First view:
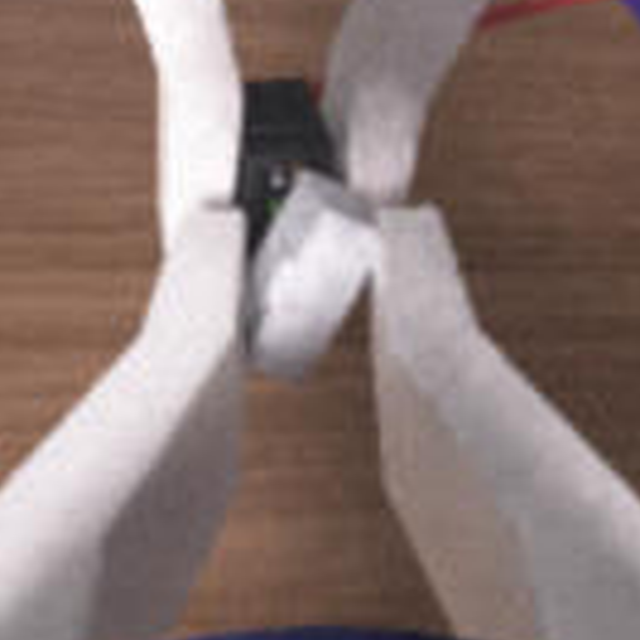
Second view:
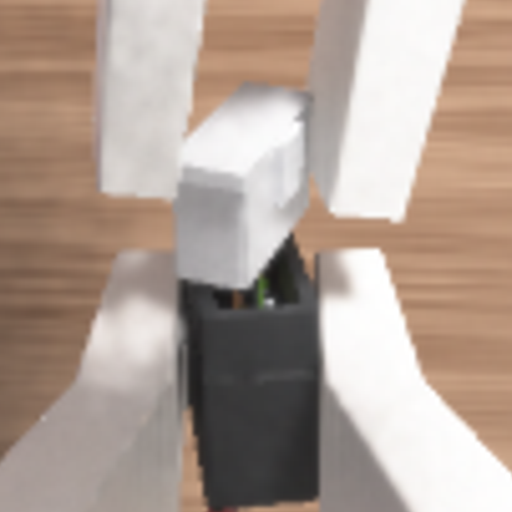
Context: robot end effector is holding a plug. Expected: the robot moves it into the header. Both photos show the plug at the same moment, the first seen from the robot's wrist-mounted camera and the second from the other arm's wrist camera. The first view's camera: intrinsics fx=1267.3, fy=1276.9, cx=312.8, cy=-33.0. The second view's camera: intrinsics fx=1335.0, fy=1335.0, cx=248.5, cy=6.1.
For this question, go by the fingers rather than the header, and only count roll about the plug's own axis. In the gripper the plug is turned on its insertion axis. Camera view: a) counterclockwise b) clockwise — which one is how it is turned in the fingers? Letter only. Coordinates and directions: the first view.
b
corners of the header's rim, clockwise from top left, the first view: (255,166), (324,160), (325,298), (259,306)
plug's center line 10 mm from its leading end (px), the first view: (307,282)
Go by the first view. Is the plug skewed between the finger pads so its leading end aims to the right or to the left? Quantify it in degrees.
left, 10.0°
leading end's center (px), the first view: (294,245)
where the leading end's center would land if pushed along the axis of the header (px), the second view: (246,260)
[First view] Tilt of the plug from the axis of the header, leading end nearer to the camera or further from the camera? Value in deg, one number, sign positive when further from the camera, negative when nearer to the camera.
4.0
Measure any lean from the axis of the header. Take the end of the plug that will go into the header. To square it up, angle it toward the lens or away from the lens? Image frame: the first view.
Toward the lens
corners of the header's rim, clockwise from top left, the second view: (196,223), (272,218), (303,303), (217,310)
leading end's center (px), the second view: (245,239)
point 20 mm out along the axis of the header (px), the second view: (244,95)
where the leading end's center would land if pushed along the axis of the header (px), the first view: (291,235)
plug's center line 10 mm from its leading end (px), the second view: (245,160)
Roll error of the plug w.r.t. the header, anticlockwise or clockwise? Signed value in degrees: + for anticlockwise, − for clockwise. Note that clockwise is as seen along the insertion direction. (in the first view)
-29.8
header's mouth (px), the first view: (291,234)
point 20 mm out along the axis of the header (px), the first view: (317,321)
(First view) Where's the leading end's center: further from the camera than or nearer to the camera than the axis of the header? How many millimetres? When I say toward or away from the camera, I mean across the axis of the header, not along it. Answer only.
further, 0.2 mm
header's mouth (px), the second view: (246,261)
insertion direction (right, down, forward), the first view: [-0.18, -0.33, 0.93]
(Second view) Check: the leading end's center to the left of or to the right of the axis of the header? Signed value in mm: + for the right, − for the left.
0.0
